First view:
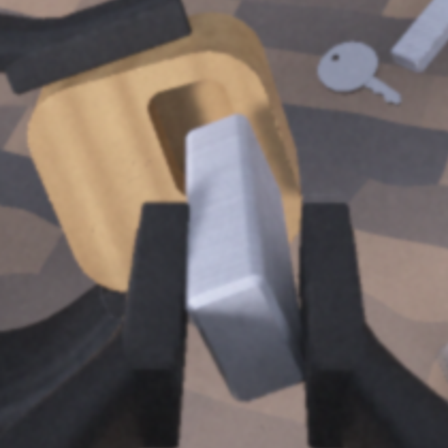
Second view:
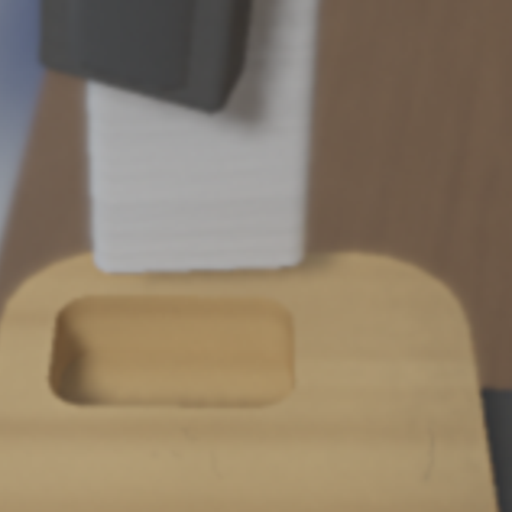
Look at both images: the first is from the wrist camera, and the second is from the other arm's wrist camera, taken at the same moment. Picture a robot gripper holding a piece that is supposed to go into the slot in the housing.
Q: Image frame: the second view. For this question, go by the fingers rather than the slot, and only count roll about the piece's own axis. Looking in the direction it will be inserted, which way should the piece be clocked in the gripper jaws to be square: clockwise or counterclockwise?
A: Clockwise
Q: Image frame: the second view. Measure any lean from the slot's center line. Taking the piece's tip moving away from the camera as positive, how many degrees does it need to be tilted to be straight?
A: 2.4°
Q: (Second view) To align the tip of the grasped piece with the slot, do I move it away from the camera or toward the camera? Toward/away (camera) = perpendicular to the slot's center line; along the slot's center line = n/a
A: Toward
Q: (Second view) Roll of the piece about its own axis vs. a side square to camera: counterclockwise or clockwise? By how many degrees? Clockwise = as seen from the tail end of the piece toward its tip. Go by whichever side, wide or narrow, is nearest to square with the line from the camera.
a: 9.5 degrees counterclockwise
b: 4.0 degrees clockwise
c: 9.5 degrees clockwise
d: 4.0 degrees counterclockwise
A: d
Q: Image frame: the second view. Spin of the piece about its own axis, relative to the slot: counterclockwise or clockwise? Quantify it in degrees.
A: Counterclockwise, 5.0 degrees
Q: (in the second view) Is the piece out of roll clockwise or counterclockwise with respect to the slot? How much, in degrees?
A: Counterclockwise, 5.0 degrees
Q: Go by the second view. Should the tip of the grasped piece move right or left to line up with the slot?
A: Left
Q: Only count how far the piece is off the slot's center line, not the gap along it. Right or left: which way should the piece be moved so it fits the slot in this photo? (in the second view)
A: left
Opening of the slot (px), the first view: (200, 139)
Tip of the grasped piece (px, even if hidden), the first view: (234, 164)
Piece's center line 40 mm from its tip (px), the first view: (249, 342)
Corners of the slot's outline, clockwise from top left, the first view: (141, 96), (221, 74), (257, 181), (181, 202)
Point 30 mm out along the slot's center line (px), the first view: (192, 252)
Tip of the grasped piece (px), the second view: (197, 239)
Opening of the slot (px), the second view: (173, 349)
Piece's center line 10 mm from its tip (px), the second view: (198, 130)
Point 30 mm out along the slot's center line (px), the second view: (165, 17)
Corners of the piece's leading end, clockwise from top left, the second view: (103, 212), (283, 206), (294, 267), (105, 274)
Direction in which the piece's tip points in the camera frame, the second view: [-0.03, 0.79, 0.61]
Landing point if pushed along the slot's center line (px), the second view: (198, 307)
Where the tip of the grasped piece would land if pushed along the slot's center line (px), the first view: (234, 141)
